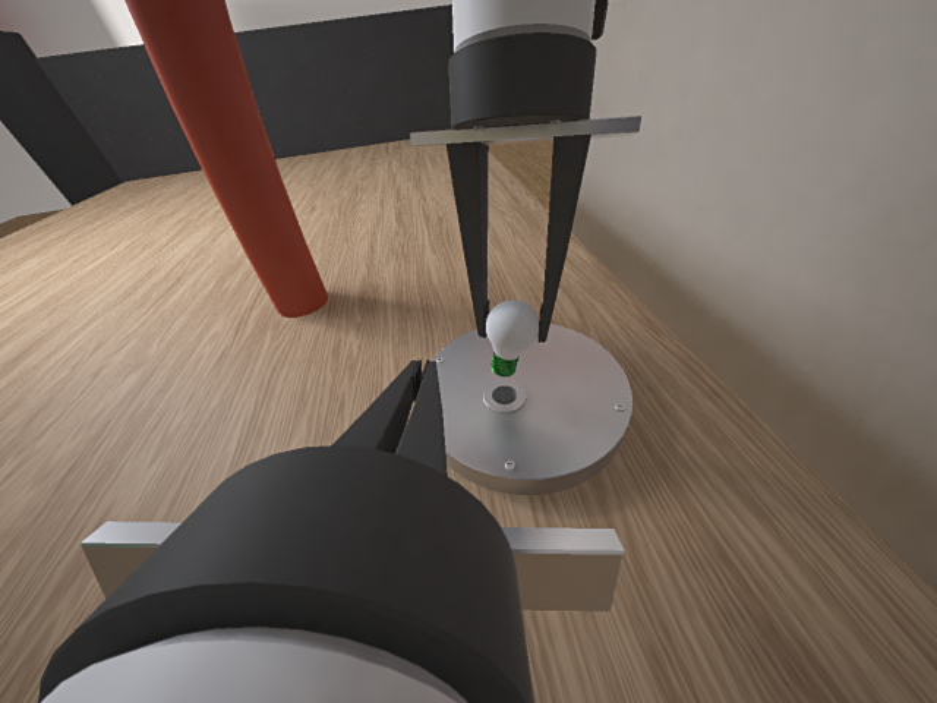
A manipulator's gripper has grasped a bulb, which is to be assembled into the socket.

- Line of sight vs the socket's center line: 41 degrees
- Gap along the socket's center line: 26 mm
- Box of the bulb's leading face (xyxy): [491, 360, 514, 377]
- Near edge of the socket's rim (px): (504,404)
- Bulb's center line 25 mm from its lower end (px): (509,341)
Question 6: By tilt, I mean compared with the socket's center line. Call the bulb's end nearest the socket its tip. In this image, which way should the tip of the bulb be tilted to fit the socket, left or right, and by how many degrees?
Right, 11 degrees
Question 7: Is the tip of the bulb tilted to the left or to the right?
The tip is tilted to the left.
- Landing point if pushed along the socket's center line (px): (504,394)
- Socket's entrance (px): (504,394)
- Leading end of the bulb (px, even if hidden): (503,368)
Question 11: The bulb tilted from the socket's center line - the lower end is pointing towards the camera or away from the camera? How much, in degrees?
2 degrees away
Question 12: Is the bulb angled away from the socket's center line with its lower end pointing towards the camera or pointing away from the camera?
Away
